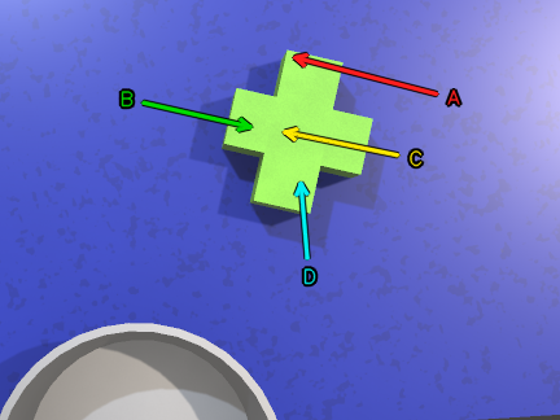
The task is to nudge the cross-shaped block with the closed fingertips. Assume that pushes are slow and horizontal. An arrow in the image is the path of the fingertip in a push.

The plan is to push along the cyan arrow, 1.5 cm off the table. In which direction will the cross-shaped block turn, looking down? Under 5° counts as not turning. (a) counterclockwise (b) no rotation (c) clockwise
b
